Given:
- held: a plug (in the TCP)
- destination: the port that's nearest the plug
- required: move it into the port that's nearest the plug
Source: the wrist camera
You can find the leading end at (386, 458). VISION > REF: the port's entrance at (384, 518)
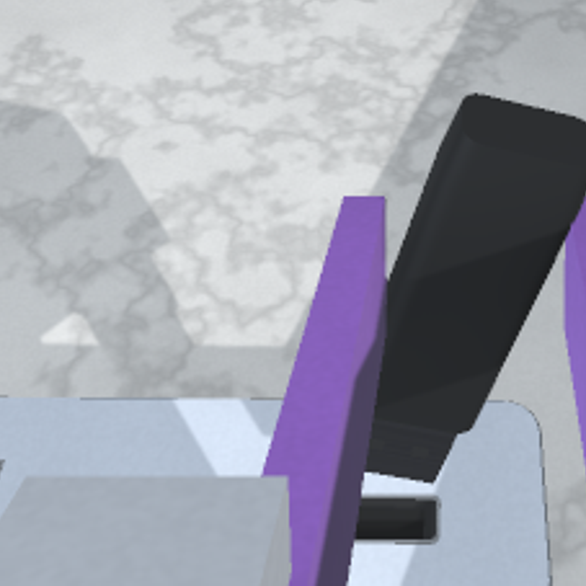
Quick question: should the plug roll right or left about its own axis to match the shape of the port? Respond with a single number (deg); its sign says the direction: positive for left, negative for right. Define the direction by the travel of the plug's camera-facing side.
-1
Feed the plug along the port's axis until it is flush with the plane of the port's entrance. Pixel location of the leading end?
(387, 502)
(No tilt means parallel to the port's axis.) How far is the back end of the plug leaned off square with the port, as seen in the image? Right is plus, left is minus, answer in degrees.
15°
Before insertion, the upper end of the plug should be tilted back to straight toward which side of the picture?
Left
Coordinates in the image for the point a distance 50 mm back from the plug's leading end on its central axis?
(518, 157)
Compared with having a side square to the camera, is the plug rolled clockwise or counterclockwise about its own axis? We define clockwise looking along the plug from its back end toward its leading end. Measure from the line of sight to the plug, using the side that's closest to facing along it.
Counterclockwise
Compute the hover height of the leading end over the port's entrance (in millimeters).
9.1 mm
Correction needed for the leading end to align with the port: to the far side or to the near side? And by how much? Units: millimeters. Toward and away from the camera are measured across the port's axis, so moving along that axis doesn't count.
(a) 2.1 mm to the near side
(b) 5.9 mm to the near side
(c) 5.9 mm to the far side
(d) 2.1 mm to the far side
a
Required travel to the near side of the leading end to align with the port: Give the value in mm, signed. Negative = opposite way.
2.1
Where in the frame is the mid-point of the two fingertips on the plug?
(475, 256)
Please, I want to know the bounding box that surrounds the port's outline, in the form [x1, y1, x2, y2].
[330, 498, 436, 539]
